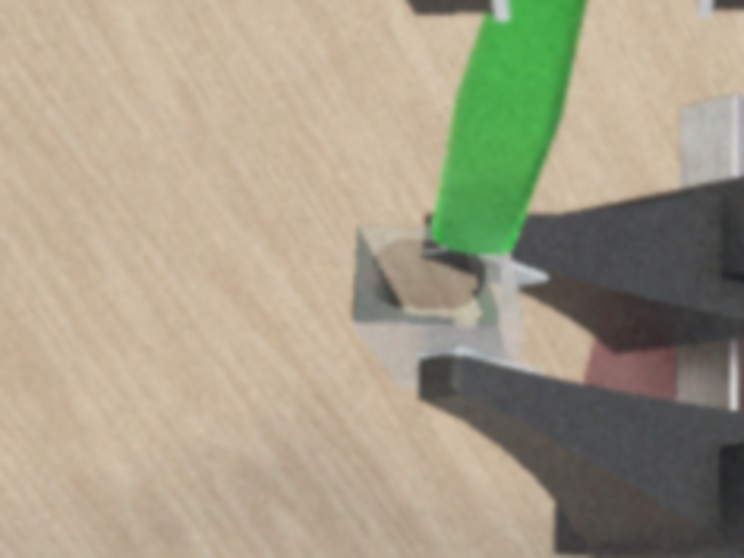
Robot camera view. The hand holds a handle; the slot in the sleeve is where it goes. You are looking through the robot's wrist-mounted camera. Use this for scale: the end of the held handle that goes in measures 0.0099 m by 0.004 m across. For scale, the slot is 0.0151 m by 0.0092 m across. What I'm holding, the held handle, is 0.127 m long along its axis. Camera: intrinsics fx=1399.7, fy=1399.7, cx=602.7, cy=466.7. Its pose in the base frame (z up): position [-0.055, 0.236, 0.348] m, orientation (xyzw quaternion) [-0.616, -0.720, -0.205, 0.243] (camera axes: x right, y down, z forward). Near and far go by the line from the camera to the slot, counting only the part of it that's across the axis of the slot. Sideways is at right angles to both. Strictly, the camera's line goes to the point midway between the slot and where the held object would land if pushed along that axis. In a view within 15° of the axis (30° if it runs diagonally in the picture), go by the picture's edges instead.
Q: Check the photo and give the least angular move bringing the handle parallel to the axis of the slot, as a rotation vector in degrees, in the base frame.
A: [10, 0, 1]
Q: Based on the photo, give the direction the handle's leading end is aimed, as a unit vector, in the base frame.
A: [0.06, 0.46, -0.88]
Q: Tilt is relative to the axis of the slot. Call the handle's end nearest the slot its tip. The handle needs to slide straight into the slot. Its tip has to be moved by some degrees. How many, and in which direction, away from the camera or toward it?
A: 5 degrees, toward the camera.
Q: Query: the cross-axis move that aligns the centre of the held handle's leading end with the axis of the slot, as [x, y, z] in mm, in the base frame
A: [0.9, -5.4, -4.2]
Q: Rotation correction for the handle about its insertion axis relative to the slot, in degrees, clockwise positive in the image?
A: -5
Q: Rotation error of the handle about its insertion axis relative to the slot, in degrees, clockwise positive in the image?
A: +5
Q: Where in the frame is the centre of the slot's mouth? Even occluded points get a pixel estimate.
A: (427, 273)
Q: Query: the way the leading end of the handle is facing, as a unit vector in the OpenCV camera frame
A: [-0.17, 0.14, 0.98]
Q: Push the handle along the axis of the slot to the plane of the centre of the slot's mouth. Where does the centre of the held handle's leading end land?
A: (480, 273)
